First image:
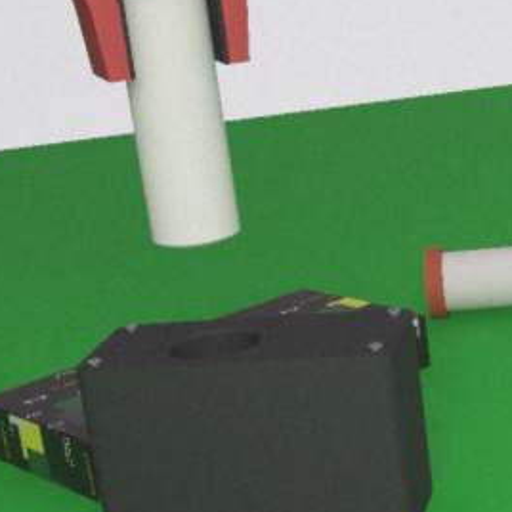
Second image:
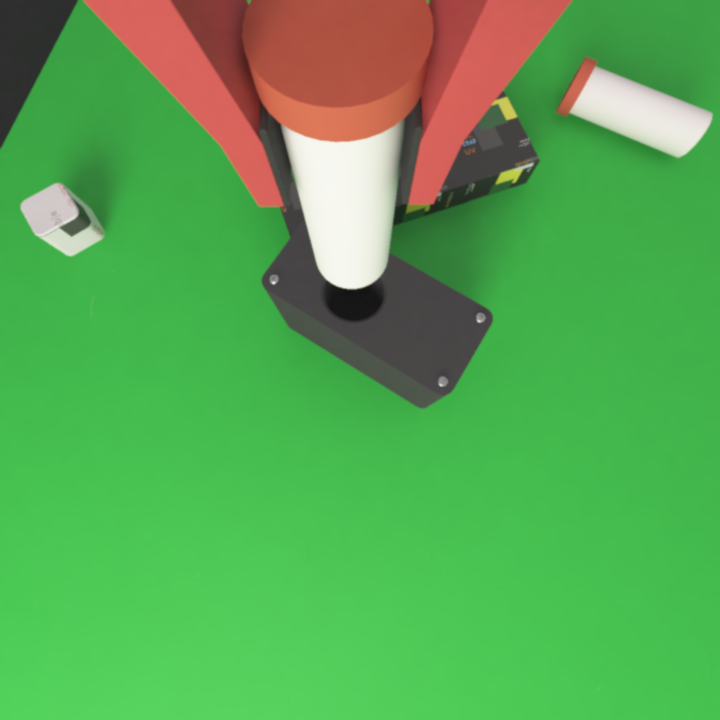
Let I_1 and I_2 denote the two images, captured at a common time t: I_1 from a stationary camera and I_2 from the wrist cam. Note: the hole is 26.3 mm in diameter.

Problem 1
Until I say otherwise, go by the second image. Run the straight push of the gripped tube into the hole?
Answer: Yes. It's lined up and straight, so guide it straight in.
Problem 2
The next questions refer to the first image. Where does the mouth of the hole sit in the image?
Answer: x=214, y=342
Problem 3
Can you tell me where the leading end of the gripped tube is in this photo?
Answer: x=197, y=236
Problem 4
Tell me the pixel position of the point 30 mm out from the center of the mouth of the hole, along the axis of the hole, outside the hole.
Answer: x=198, y=245
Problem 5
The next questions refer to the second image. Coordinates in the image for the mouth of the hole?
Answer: x=354, y=290
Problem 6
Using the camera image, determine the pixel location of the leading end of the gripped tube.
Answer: x=352, y=255
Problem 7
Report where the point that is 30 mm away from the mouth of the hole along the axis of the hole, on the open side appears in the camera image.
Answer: x=352, y=259
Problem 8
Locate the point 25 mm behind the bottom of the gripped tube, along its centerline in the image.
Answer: x=349, y=216
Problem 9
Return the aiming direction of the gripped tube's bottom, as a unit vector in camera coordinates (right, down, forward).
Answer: [0.00, 0.22, 0.98]
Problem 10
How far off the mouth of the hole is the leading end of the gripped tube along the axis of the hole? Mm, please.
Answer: 32.6 mm
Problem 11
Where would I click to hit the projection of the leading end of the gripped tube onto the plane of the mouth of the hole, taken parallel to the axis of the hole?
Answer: x=354, y=290
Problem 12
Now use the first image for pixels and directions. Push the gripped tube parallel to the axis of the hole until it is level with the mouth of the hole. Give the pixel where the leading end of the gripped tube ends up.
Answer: x=214, y=342
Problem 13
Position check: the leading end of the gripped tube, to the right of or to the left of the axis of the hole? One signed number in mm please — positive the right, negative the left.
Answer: 0.0
